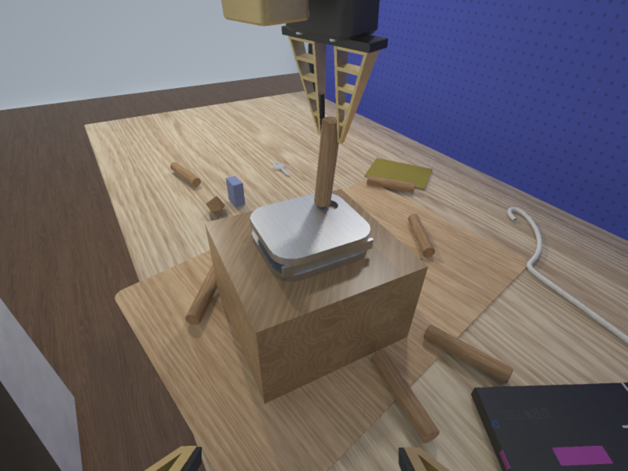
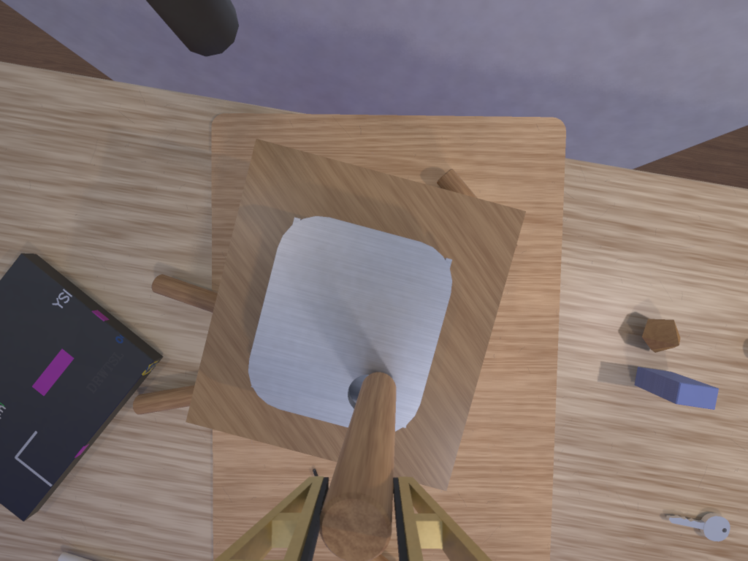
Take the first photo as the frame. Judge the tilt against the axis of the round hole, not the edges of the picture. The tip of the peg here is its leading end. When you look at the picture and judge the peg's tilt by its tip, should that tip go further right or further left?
The tip should go further right.
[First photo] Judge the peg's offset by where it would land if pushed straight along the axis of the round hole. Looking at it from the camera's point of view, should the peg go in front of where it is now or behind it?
front
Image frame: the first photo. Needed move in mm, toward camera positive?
1 mm
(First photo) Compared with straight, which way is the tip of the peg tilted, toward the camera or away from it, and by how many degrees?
Away from the camera, 2°
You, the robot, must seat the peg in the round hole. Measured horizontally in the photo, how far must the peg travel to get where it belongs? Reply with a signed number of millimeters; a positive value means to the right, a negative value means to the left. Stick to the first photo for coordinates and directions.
+6 mm
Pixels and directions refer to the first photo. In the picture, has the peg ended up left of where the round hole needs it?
Yes
